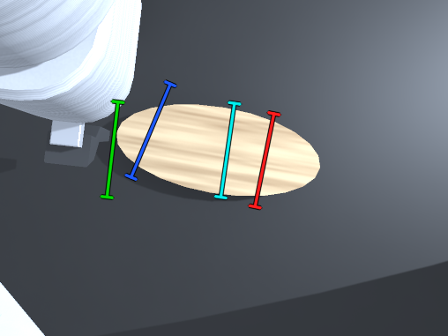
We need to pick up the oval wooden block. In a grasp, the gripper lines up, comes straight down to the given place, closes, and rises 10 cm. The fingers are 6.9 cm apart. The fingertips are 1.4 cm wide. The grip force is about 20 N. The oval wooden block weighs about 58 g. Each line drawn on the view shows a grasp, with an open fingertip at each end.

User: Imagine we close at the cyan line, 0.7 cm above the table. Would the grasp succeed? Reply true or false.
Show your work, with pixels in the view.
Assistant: Open fingertips: [220, 197] and [234, 103]
Way in: clear.
The fingers overlap it by 0.6 cm from their tips.
Width at the pads: 6.0 cm
Once gripped, the pads press on it head-on.
Weight: about 58 g
Center of mass: [217, 150], 0.8 cm horizontally from the middle of where it's gripped
The pads can hold that.
Answer: true
